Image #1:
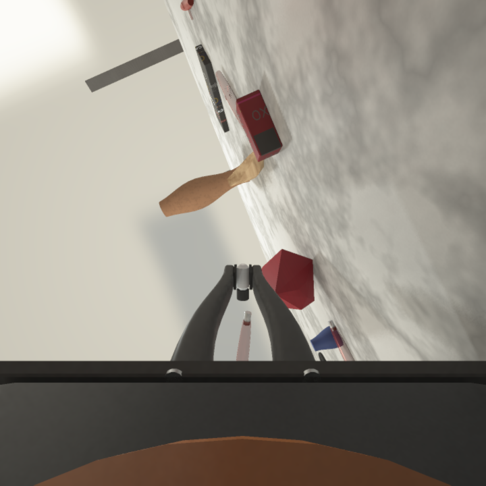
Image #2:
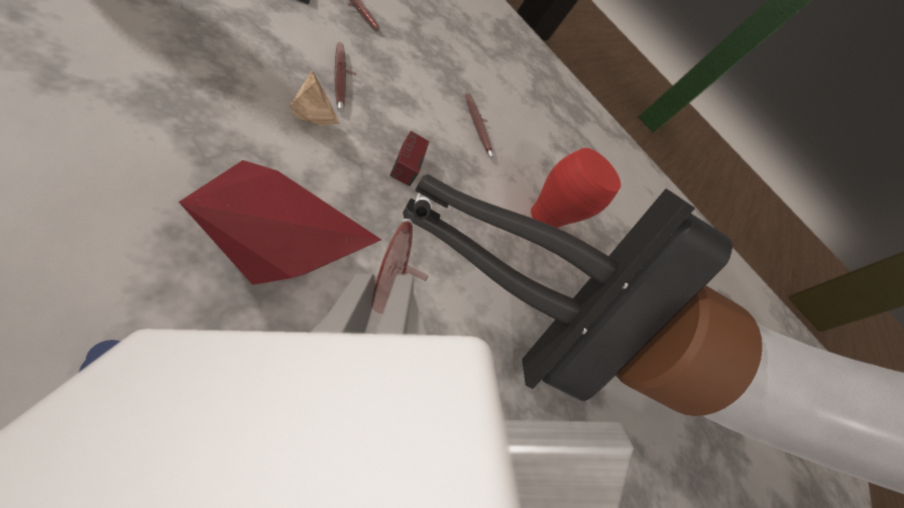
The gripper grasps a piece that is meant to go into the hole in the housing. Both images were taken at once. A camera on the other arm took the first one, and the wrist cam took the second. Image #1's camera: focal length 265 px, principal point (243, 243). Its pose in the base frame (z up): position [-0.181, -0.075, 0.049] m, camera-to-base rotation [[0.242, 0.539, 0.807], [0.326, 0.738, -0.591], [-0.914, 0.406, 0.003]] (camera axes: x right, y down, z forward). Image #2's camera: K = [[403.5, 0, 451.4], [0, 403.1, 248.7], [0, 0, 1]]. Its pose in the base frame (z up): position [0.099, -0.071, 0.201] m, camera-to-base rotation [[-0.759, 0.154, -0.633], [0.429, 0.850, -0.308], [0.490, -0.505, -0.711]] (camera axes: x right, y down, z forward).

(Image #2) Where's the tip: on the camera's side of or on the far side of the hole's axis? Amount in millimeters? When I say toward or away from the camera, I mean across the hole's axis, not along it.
3 mm to the far side

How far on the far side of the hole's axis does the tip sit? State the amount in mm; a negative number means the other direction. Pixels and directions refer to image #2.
3

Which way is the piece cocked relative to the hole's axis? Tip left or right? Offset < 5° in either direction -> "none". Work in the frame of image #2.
none

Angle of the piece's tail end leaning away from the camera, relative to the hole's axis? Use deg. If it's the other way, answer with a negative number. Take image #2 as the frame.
-7

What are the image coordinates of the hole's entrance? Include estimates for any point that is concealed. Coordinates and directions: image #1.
(242, 299)

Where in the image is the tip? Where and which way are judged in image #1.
(248, 312)

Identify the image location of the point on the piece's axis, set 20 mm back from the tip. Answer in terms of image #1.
(244, 338)

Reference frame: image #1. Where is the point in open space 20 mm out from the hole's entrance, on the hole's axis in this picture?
(242, 327)

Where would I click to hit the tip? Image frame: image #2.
(407, 223)

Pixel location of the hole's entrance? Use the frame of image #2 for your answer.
(421, 212)

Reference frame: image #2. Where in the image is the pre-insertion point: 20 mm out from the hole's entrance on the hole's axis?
(417, 228)

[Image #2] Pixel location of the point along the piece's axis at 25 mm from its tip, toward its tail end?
(401, 241)

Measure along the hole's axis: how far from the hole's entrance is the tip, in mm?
11 mm

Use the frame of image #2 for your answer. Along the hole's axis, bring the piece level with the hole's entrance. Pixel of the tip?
(410, 214)

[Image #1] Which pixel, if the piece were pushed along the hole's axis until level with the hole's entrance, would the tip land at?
(248, 296)
